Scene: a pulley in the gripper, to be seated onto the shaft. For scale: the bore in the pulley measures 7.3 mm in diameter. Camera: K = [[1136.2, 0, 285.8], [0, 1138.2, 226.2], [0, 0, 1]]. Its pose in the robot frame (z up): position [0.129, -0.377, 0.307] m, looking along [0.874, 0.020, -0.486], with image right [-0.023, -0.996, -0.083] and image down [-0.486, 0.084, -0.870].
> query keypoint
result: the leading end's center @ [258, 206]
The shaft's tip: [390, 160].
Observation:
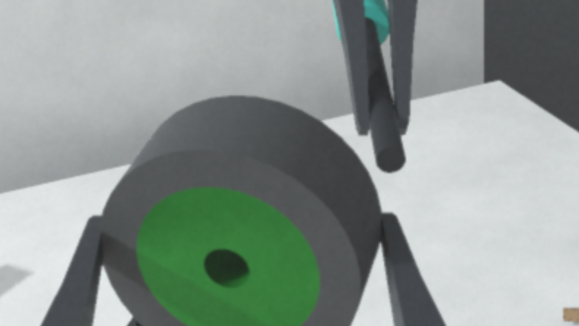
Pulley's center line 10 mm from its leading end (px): [240, 241]
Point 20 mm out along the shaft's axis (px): [402, 217]
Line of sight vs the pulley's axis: 37°
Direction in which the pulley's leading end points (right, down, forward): [0.26, -0.55, 0.79]
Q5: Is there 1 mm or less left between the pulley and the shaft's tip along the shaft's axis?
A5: No
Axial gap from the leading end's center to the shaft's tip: 35.7 mm
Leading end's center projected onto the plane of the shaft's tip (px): [256, 101]
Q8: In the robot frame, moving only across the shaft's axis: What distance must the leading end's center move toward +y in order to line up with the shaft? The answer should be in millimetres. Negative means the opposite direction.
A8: -25.0
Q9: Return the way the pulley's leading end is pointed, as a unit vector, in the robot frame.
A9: [0.95, -0.29, 0.08]
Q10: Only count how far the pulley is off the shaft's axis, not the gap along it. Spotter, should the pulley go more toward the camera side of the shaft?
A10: No
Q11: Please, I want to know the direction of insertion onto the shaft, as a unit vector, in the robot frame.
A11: [0.99, 0.00, 0.10]
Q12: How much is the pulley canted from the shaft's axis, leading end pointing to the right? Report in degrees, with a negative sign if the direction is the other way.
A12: 17
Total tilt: 17°
